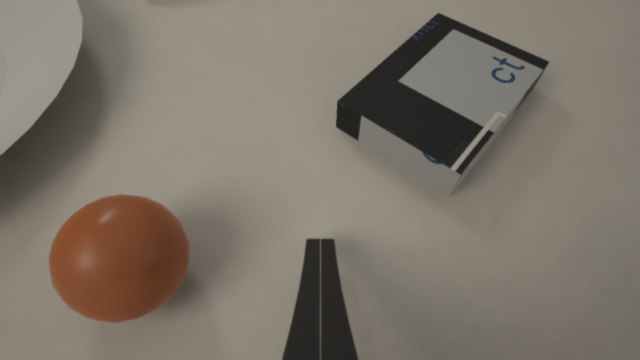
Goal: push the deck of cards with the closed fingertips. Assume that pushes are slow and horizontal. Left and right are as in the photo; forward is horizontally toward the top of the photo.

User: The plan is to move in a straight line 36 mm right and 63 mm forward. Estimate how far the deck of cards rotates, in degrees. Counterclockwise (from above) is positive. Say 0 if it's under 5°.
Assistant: -6

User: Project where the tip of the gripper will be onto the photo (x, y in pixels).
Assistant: (400, 113)

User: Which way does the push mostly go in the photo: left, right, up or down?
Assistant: up

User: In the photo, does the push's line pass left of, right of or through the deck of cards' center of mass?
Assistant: Left of it
